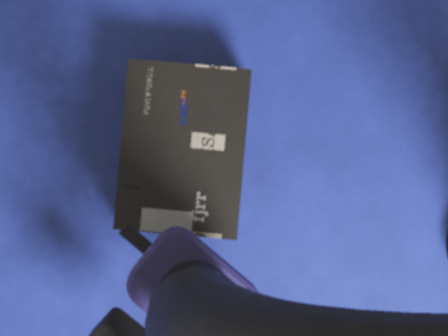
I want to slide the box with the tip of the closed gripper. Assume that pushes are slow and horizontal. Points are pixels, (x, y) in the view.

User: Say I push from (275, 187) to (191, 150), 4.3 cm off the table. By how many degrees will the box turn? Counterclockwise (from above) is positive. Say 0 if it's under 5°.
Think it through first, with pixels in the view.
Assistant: In the view, it goes mostly left.
The center of mass is at (182, 149).
The push's line passes through the center of mass.
Pushing left, through the center of mass, slides it with almost no turn.
Answer: 0
